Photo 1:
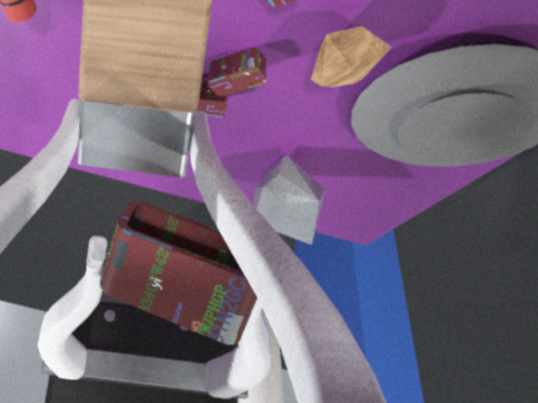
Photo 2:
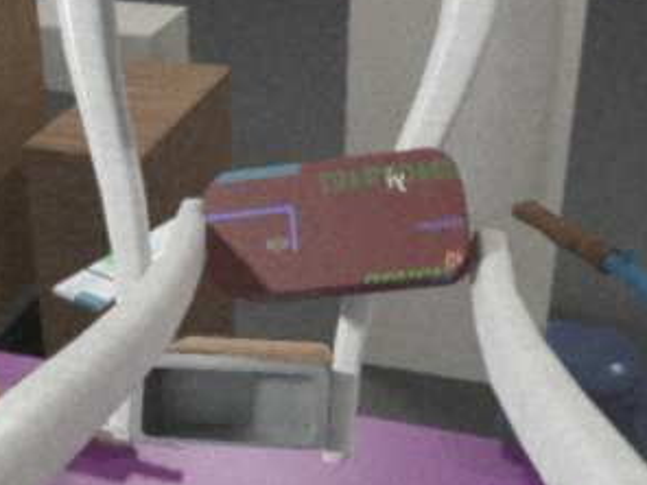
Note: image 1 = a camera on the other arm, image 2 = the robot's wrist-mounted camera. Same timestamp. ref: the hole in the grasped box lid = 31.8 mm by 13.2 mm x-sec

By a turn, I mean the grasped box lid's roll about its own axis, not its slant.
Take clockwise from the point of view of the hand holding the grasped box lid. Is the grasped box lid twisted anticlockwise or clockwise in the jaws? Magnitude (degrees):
anticlockwise, 11°
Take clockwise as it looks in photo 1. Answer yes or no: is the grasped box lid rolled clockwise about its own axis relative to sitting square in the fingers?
yes
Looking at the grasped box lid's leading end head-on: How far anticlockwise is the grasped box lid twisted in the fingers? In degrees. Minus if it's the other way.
-11
